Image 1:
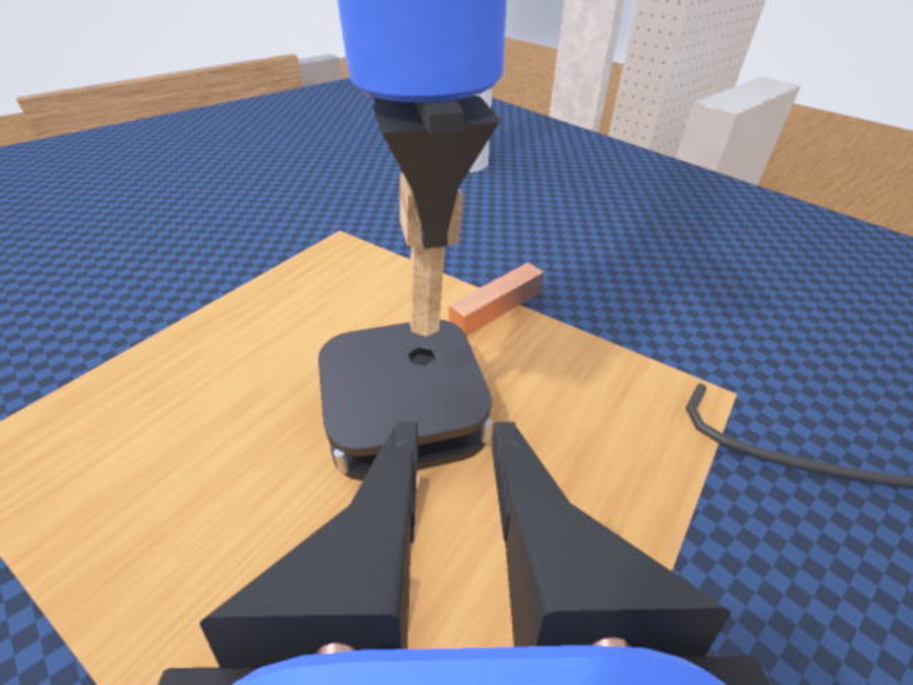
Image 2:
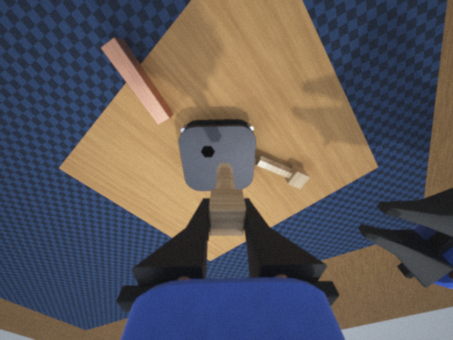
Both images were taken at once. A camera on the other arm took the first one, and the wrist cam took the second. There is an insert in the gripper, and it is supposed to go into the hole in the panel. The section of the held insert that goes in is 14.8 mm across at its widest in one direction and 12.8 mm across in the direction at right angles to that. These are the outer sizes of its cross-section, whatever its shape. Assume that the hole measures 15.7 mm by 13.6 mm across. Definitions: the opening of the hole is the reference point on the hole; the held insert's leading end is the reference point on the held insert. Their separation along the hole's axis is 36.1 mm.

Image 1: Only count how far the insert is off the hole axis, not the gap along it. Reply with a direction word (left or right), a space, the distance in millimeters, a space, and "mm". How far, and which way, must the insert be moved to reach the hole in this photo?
left 2.0 mm

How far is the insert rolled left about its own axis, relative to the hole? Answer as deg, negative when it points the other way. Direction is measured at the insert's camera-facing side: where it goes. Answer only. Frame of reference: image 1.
3

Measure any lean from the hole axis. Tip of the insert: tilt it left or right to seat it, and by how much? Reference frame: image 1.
Right by 4°

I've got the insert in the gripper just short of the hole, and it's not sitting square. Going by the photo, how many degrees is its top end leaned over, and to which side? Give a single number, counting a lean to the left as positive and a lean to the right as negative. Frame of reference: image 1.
-4°

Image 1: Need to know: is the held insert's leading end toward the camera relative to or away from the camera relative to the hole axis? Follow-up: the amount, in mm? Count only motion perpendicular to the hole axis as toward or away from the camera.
17.7 mm toward

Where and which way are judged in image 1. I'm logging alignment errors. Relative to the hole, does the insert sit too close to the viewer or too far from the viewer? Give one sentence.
It sits too close to the viewer.

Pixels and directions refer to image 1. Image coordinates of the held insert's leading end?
[424, 326]

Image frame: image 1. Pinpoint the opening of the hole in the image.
[421, 355]

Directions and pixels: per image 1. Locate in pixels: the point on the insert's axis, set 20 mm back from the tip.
[425, 291]

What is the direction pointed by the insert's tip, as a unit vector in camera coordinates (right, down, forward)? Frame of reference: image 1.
[-0.08, 0.75, 0.65]

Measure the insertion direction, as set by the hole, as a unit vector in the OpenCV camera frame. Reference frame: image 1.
[-0.01, 0.74, 0.67]

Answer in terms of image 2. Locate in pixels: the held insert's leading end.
[224, 168]

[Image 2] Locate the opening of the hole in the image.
[207, 151]

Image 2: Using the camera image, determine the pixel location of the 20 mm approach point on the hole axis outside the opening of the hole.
[206, 160]

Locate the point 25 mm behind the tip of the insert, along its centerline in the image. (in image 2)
[225, 182]

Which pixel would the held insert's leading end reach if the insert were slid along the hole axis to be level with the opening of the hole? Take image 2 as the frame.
[223, 152]

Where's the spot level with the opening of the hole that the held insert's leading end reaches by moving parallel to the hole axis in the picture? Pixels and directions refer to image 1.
[426, 378]
